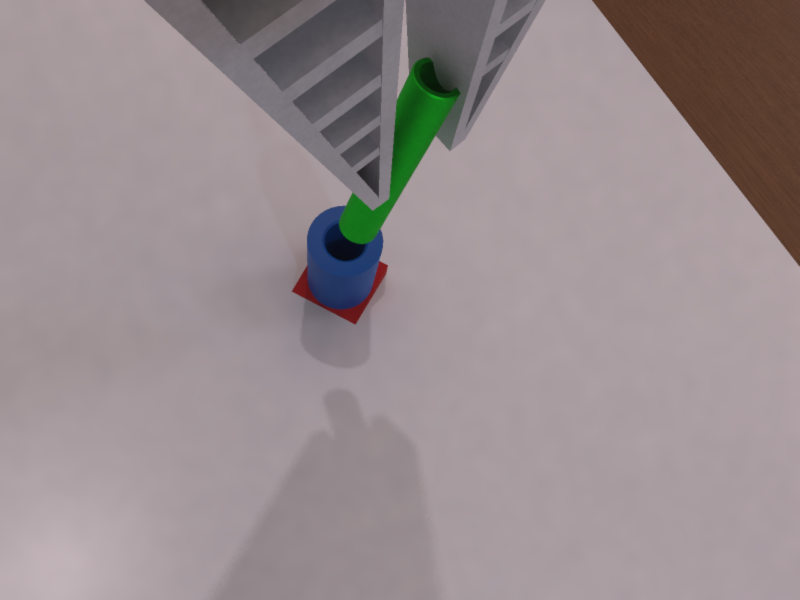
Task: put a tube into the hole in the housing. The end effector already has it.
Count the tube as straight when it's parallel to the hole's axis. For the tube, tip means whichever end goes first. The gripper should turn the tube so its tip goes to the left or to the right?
So the tip goes to the right.
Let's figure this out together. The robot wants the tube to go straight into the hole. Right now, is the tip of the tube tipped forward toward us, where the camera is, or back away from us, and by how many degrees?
Forward toward us, 10 degrees.
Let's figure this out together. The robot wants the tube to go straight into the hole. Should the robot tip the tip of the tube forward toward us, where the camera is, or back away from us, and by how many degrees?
Back away from us, 10 degrees.
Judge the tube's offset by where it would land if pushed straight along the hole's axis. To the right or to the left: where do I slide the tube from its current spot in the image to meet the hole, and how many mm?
To the left, 2.6 mm
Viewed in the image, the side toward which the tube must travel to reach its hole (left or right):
Left
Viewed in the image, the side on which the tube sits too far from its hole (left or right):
Right
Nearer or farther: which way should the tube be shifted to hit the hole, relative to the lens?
Farther
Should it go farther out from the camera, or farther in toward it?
Farther out from the camera, 4.7 mm.
